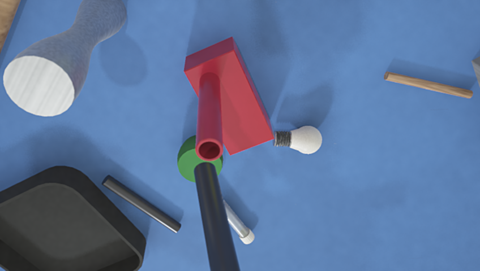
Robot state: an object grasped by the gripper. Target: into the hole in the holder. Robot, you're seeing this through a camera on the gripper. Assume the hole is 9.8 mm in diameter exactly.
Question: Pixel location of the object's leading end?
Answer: (204, 170)

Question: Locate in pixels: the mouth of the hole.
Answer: (209, 150)

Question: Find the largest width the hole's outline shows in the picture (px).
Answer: 22 px

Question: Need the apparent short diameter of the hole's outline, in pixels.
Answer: 18 px

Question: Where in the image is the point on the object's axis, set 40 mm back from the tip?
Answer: (220, 249)

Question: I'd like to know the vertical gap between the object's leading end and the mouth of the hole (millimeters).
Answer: 17 mm

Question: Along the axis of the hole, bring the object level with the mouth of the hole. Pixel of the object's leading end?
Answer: (205, 147)

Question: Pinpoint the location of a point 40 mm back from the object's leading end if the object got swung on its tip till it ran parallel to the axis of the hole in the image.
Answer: (203, 247)

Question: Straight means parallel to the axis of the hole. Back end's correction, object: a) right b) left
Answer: b

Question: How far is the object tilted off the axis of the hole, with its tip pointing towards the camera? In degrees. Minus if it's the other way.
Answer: 2

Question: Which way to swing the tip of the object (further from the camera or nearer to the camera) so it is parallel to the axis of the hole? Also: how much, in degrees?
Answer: Further, 2°

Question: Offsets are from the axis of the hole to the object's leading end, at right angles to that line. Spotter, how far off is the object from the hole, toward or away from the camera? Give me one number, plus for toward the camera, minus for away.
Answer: +2 mm
